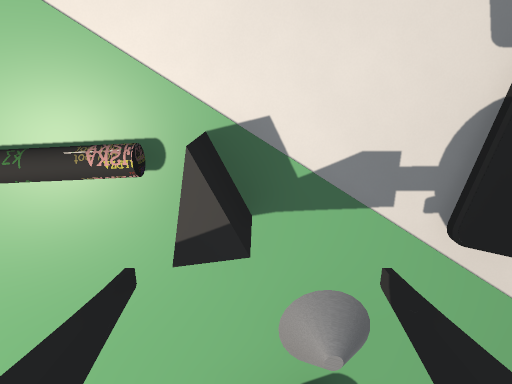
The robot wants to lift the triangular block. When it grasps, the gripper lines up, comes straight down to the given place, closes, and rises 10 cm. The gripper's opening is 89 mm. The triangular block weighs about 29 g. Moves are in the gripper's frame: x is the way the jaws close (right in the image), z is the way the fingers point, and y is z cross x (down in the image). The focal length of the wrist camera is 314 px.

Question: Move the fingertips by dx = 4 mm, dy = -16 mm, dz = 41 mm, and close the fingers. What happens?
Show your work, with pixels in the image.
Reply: Open fingertips: (173, 198) and (361, 197)
Their height above the table: 12 mm
Way in: clear.
The fingers overlap it by 31 mm from their tips.
Width at the pads: 26 mm
Once gripped, the pads press on it about 20° from head-on.
Weight: about 29 g
Center of mass: (211, 206), 1 mm horizontally from the middle of where it's gripped
The pads can hold that.
Answer: It's held firmly, and lifts cleanly.

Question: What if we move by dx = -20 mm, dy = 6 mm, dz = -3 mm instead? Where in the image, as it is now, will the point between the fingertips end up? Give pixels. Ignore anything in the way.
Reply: (201, 294)

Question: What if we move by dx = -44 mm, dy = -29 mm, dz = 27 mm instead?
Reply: (152, 179)
